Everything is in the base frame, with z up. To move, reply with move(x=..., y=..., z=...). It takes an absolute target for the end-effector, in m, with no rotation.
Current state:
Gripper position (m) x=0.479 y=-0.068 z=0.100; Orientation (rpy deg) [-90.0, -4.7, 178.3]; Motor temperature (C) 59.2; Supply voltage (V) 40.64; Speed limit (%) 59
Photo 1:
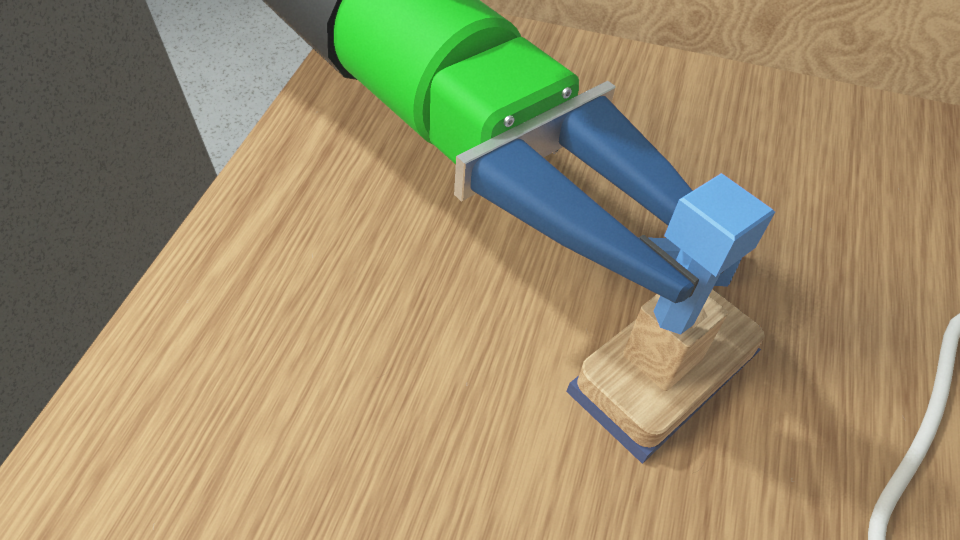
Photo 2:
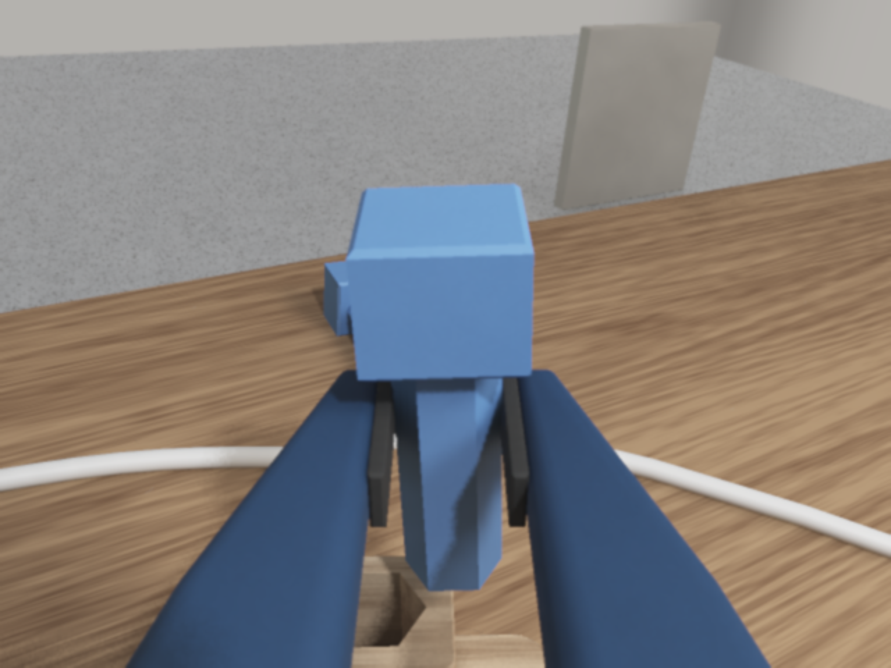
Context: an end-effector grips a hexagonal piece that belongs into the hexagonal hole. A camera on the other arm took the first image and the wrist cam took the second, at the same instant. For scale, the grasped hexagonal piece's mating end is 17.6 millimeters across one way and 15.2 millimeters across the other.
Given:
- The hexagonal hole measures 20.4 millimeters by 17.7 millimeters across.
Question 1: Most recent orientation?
[-90.0, -4.7, 178.3]

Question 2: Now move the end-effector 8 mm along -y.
move(x=0.479, y=-0.076, z=0.100)
